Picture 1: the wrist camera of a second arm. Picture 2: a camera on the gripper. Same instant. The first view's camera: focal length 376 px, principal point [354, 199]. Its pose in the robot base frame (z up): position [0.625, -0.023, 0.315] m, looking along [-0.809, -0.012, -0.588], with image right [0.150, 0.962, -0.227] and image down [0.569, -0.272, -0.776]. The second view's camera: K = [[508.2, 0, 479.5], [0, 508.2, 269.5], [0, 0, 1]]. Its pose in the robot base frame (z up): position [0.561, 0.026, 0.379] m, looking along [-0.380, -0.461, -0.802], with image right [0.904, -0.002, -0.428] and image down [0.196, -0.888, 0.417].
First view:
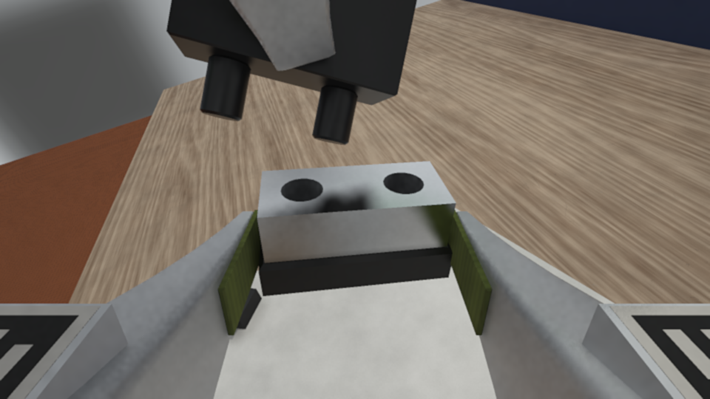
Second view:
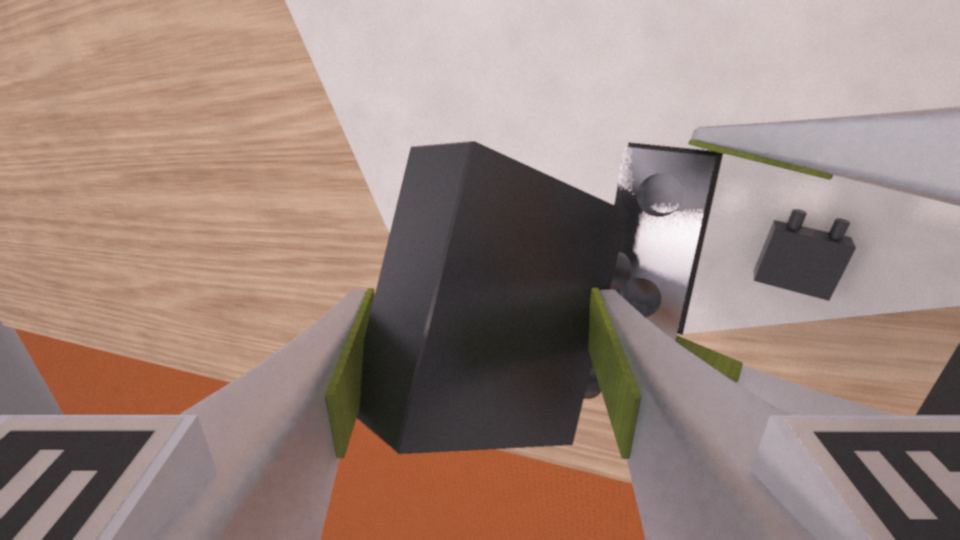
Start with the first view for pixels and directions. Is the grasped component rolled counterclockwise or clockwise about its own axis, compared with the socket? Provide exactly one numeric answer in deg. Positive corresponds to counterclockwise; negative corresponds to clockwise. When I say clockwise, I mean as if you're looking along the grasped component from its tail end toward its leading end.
3
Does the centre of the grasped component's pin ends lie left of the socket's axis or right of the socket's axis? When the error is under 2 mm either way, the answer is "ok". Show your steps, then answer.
Leading end at [277, 129], socket at [353, 186]
Gap along the axis ≈ 13.0 mm
Pushed straight in, it lands at [282, 178]
Its miss has a component of 70.4 px left
Scale that way ≈ 4.13 px/mm
Offset = 70.4 / 4.13 = 17.0 mm
=> Left
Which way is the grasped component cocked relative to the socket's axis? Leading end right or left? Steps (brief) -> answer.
Leading end at [277, 129]
10 mm back along its center line: [285, 85]
If it were straight, that would be at [272, 86]
The difference has a component of 11.0 px right
At about 4.65 px/mm, that's 11.0 / 4.65 = 2.4 mm
Its tail end leans asin(2.4 / 10) = 14° that way, so its leading end points left
=> Left
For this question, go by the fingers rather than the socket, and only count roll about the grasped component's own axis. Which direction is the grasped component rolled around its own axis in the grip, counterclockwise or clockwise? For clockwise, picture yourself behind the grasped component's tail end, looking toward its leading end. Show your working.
Across its leading end, its midline runs from [200, 112] to [346, 145]
Square in the fingers, that would run from [201, 110] to [337, 145]
So it's rolled about 21° clockwise
=> Clockwise
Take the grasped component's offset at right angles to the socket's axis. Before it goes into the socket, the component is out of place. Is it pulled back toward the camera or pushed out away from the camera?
Pushed out
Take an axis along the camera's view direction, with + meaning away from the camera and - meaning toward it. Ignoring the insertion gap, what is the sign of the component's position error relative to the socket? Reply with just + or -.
+
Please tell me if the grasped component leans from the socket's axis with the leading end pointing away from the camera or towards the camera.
Towards
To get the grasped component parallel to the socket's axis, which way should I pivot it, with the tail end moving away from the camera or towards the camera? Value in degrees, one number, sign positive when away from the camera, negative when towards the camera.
-30
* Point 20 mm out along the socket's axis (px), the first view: [355, 106]
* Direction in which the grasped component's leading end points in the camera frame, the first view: [-0.20, 0.98, 0.07]
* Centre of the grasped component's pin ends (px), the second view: [602, 325]
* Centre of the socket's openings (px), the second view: [649, 247]
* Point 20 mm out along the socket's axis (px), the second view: [637, 262]
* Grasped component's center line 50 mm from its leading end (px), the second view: [417, 289]
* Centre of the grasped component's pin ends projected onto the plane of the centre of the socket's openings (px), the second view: [613, 310]
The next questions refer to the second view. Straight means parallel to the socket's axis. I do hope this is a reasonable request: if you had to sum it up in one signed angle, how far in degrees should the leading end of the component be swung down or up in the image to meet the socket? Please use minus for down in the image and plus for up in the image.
+18°
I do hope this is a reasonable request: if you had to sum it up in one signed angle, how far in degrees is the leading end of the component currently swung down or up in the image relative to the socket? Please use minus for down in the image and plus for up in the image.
-18°
